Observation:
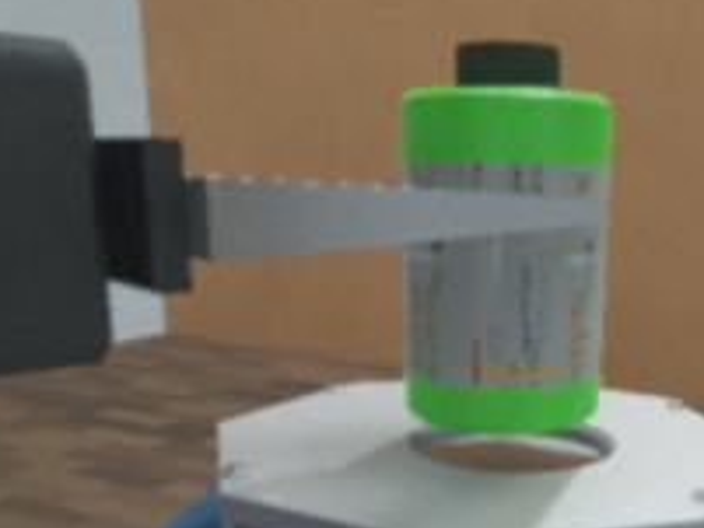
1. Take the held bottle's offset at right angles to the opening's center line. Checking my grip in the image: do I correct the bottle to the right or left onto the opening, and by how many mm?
Right, 3.4 mm
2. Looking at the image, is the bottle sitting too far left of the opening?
Yes
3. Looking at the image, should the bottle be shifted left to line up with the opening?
No
